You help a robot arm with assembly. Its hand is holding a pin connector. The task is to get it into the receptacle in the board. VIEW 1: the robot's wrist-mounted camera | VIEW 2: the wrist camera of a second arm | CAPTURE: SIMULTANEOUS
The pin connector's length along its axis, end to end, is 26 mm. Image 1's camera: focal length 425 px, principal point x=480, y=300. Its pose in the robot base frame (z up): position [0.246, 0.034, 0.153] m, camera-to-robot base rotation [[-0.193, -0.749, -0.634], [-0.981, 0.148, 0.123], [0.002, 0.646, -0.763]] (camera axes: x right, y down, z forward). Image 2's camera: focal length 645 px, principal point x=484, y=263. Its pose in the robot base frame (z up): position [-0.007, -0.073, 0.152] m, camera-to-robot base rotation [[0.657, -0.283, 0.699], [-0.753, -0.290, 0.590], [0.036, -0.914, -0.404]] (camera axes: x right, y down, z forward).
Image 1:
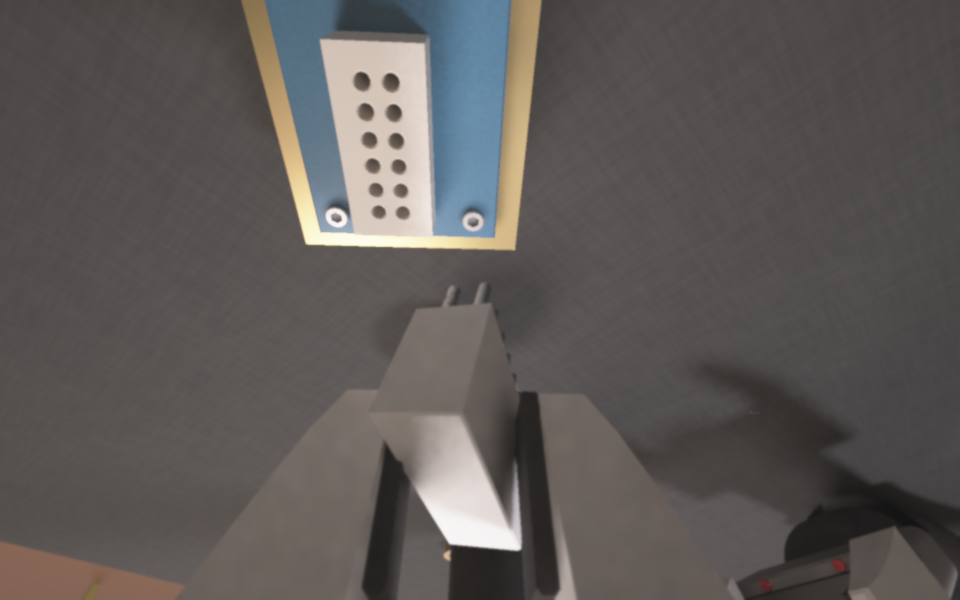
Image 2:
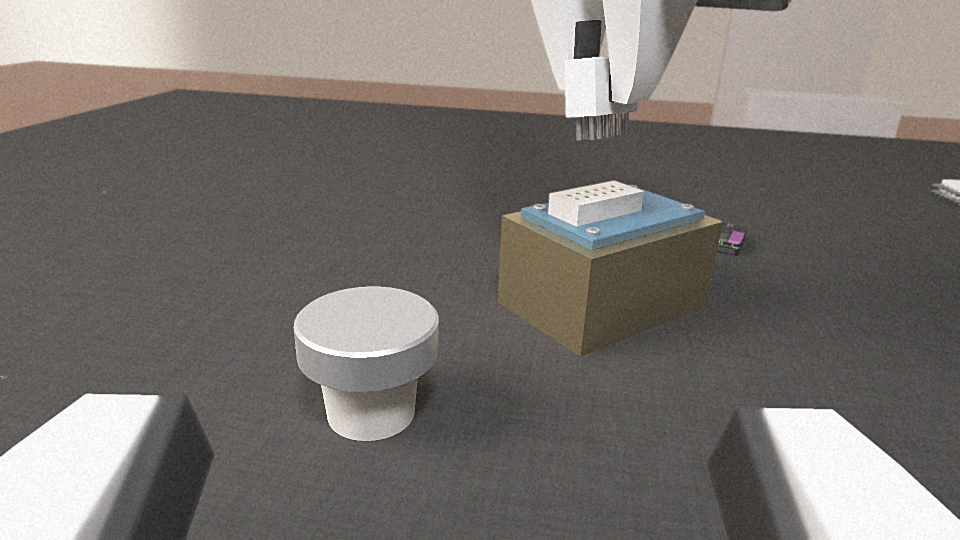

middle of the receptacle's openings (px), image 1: x=384, y=153
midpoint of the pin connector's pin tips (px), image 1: x=488, y=347
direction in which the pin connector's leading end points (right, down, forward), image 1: [0.19, -0.62, 0.76]
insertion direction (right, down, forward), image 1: [0.00, -0.65, 0.76]
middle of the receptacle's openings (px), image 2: x=597, y=192
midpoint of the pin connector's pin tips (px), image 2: x=603, y=136
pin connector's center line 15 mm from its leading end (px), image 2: x=602, y=93
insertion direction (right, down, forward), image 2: [-0.04, 0.91, 0.40]
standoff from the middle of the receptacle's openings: 29.7 mm
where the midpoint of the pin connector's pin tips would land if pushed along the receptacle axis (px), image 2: x=594, y=216
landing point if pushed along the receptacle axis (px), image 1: x=486, y=251
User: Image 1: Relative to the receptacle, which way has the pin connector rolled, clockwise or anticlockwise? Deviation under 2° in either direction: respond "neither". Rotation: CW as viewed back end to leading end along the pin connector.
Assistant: anticlockwise
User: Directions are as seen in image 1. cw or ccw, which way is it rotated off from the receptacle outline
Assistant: ccw
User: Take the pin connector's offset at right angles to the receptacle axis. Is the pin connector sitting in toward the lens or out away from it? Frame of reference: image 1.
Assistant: out
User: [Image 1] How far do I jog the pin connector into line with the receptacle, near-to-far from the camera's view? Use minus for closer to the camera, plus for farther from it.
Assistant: -18.5 mm
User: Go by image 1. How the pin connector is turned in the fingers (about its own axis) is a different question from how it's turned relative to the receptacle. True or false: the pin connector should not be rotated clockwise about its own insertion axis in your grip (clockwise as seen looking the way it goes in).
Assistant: False
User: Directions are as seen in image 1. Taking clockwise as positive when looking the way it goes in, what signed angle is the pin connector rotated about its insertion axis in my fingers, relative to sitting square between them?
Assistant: -17°
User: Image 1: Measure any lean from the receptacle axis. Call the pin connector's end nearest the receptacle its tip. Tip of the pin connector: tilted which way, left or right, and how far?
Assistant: 11° to the right
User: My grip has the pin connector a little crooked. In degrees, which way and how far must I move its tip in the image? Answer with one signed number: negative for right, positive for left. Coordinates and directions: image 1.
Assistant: 11°
